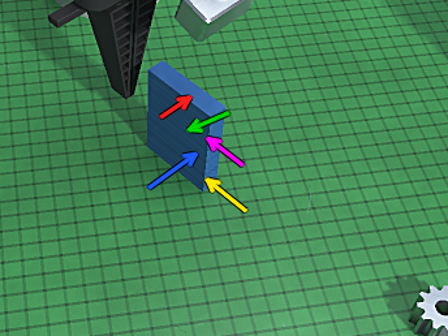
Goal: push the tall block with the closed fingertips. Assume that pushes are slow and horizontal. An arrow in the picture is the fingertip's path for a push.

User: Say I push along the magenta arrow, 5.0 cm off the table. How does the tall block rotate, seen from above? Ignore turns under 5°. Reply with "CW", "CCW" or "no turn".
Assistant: no turn
